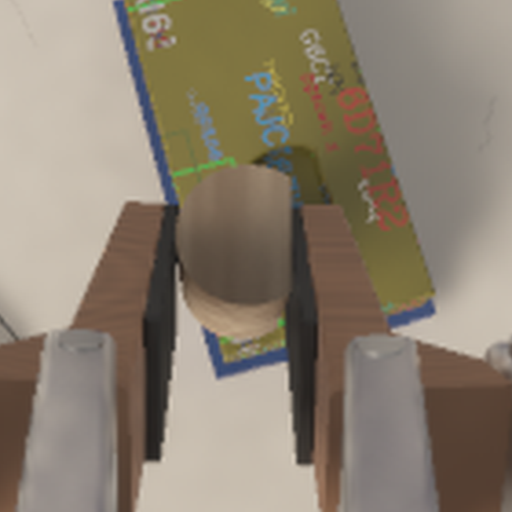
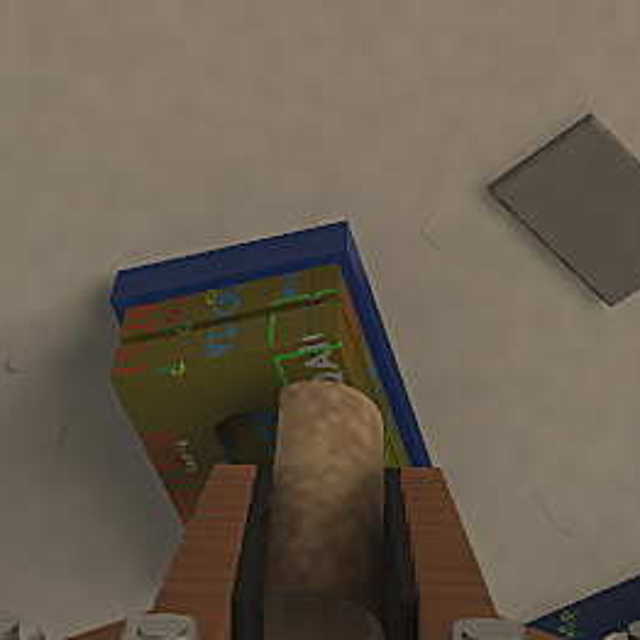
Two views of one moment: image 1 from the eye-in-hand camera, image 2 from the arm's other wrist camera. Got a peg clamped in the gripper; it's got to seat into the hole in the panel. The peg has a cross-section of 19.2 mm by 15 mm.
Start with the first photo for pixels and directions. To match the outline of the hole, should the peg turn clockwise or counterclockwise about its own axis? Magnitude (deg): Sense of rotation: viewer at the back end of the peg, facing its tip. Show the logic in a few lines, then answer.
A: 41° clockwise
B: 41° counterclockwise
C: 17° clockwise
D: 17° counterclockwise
Across its tip, its midline runs from (193, 278) to (289, 280)
Matched to the hole, that would run from (195, 292) to (287, 267)
So it's rolled about 17° clockwise
=> D
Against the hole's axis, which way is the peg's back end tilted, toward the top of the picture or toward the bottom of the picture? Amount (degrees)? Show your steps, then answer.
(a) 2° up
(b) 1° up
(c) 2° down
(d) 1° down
Tip at (241, 279)
30 mm back along its center line: (247, 240)
If it were straight, that would be at (244, 248)
The difference has a component of 7.7 px toward the top of the picture
At about 7.25 px/mm, that's 7.7 / 7.25 = 1.1 mm
Its back end leans asin(1.1 / 30) = 2° that way, so its tip points toward the bottom of the picture
=> a
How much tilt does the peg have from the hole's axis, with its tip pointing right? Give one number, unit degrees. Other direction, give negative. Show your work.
Tip at (241, 279)
30 mm back along its center line: (247, 240)
If it were straight, that would be at (244, 248)
The difference has a component of 3.5 px right
At about 7.5 px/mm, that's 3.5 / 7.5 = 0.5 mm
Its back end leans asin(0.5 / 30) = 1° that way, so its tip points left
=> -1
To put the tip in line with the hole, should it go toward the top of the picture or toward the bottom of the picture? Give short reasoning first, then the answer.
Tip at (241, 279), hole at (294, 201)
Gap along the axis ≈ 7.5 mm
Pushed straight in, it lands at (241, 286)
Its miss has a component of 85.2 px toward the bottom of the picture
Scale that way ≈ 5.92 px/mm
Offset = 85.2 / 5.92 = 14.4 mm
=> Up
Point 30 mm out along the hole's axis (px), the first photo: (305, 158)
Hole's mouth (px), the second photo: (263, 456)
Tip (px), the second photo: (318, 426)
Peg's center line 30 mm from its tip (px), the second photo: (309, 608)
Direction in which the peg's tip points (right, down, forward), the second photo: [0.02, -0.53, 0.85]
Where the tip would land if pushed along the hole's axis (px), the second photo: (319, 390)
